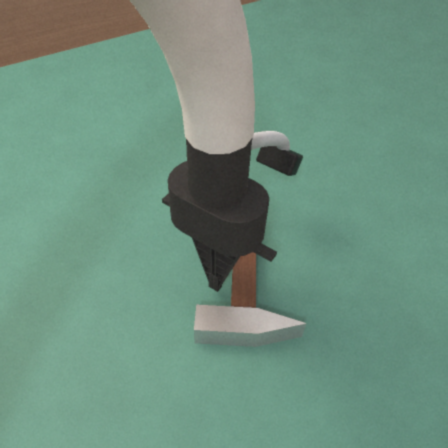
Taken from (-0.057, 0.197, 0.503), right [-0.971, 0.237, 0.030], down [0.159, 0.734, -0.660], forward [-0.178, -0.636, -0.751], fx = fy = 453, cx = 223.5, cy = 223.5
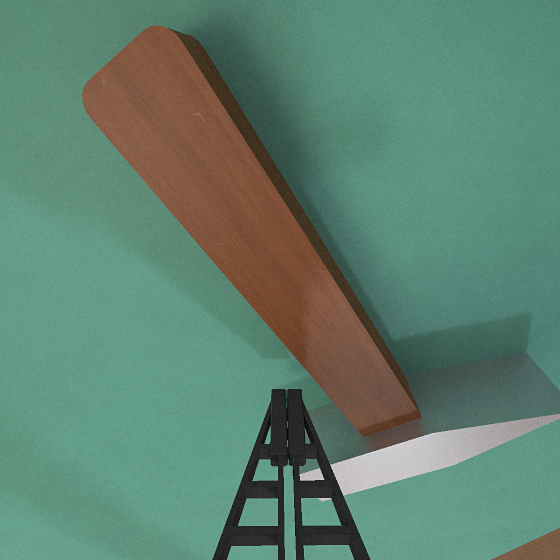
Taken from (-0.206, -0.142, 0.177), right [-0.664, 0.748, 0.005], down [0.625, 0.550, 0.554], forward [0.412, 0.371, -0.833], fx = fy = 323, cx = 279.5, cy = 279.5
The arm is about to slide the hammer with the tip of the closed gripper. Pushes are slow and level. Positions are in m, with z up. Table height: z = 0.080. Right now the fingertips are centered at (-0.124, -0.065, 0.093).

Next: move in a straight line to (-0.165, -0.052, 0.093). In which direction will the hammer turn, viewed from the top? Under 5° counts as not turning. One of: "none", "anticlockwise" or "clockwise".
clockwise
